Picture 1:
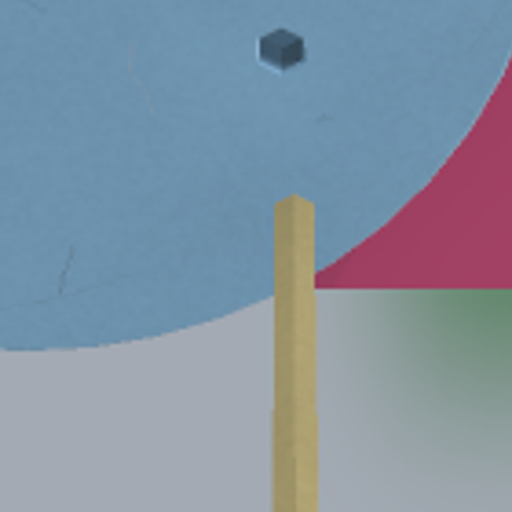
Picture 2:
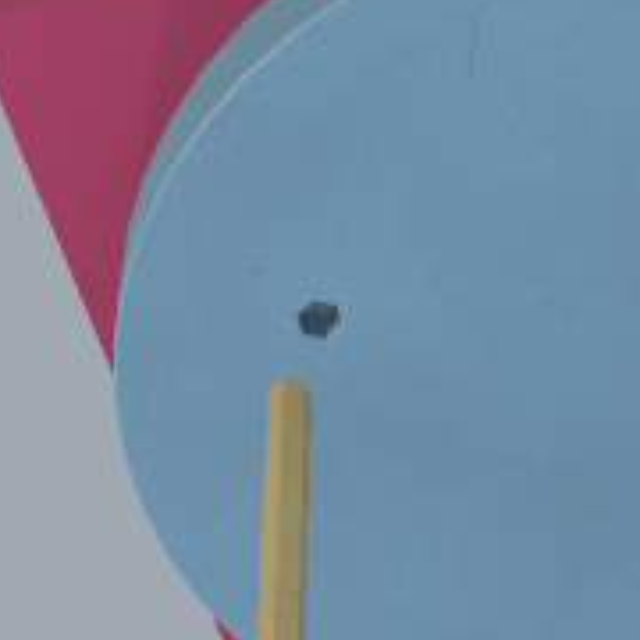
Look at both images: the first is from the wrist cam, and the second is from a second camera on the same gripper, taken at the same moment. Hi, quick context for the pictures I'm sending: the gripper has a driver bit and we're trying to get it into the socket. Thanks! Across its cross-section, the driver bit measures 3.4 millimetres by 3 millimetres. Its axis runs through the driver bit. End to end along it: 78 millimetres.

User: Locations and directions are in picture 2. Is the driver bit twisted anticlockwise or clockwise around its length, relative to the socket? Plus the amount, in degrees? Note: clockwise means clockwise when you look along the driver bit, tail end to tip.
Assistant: 0.3 deg clockwise
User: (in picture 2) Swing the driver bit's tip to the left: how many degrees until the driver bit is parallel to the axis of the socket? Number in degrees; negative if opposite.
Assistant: 1.0
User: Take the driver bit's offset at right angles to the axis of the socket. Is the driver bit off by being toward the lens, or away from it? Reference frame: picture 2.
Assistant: Toward the lens, 3.9 mm.
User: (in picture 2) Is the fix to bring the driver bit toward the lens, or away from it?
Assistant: Away from the lens, 3.9 mm.
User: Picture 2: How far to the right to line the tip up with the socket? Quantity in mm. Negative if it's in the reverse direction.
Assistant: 2.6
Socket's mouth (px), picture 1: [280, 51]
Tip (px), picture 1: [294, 211]
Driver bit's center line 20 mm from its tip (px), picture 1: [295, 363]
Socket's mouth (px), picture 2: [320, 320]
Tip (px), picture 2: [290, 392]
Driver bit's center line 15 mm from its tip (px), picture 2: [286, 503]
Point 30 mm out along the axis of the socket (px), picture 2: [323, 526]
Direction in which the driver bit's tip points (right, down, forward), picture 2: [0.02, -0.60, 0.80]
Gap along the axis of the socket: 17.3 mm
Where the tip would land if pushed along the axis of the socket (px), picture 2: [290, 281]
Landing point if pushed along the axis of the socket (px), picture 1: [298, 99]
